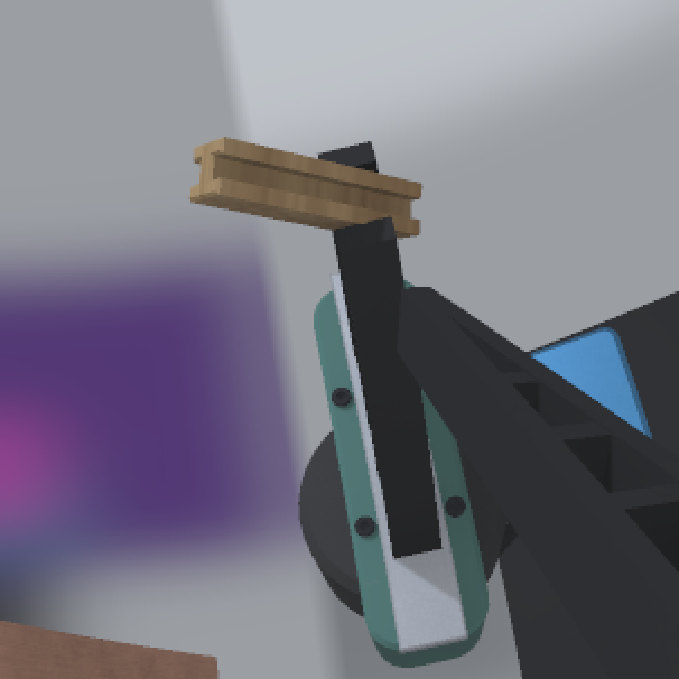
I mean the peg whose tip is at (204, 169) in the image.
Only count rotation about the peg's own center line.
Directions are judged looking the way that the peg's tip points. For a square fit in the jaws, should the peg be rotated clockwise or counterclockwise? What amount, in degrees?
25° clockwise

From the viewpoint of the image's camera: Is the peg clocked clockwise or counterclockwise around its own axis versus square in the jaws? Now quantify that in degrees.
25° clockwise

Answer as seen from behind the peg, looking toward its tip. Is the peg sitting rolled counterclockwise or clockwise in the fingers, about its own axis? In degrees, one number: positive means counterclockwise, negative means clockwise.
25

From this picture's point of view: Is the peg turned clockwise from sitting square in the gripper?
Yes
